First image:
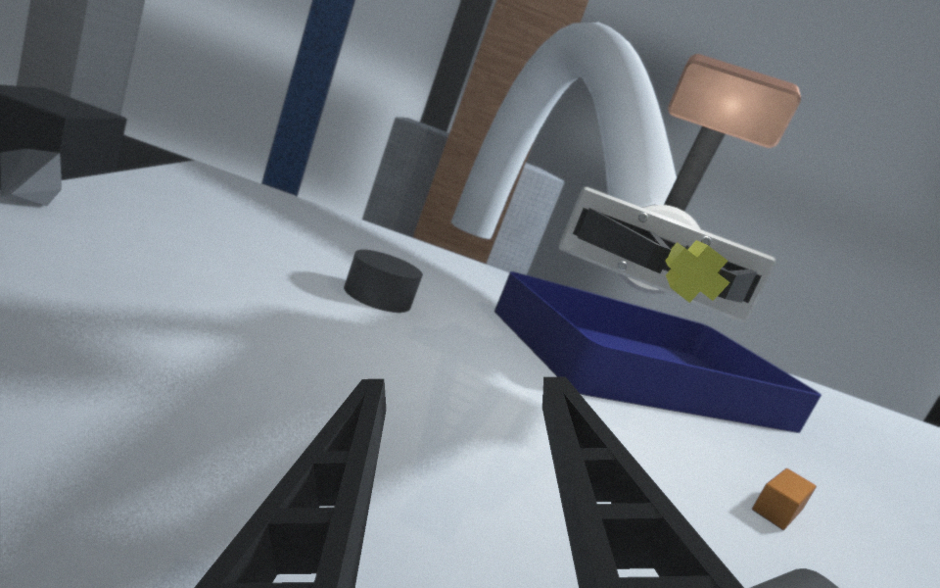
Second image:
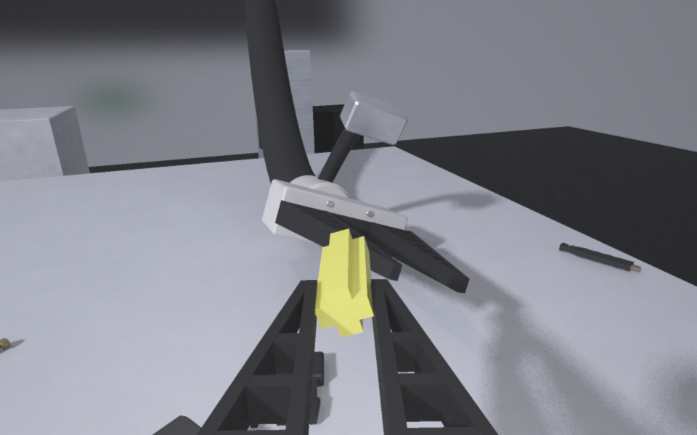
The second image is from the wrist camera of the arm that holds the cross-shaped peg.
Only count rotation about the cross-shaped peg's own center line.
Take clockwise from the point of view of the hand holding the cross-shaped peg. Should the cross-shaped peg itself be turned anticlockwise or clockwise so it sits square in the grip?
Clockwise
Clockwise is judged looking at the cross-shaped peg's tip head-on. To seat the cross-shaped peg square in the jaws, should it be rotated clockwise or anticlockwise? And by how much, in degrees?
17 deg anticlockwise
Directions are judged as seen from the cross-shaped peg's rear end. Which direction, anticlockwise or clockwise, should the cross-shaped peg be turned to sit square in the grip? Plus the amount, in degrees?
17 deg clockwise
